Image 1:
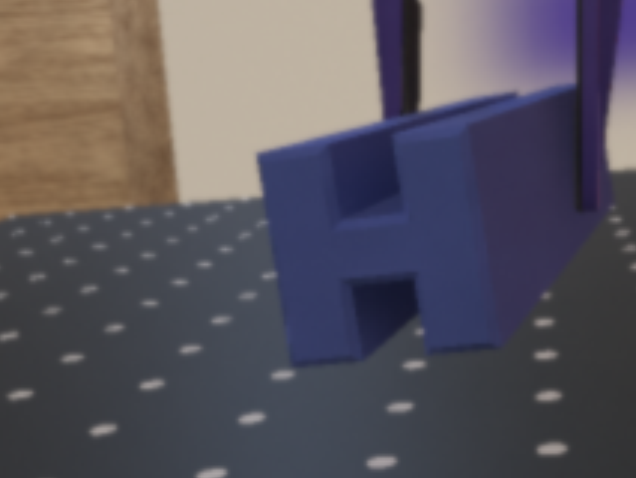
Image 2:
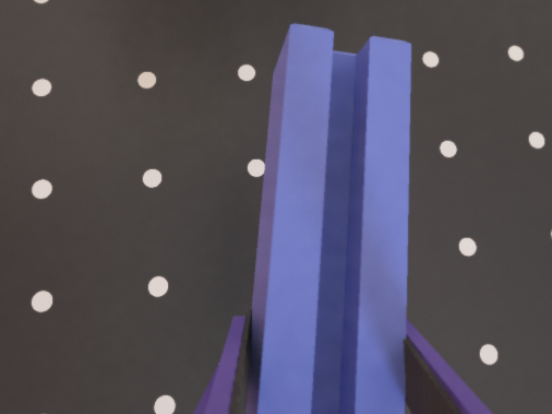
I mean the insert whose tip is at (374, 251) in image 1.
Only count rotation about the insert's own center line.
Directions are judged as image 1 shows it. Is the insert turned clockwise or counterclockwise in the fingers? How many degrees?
counterclockwise, 8°
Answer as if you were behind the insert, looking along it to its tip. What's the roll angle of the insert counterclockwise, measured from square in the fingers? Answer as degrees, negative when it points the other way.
-8
